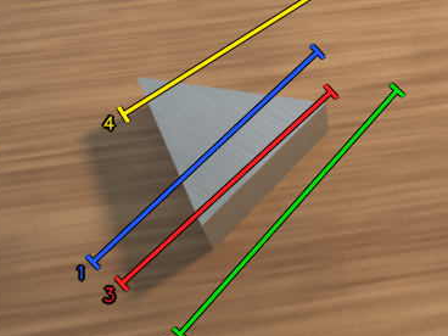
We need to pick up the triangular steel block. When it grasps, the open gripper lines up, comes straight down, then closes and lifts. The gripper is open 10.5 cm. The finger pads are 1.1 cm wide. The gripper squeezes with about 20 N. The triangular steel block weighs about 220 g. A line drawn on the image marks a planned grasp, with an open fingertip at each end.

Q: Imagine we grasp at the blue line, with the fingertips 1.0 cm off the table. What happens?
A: It's held firmly, and lifts cleanly.
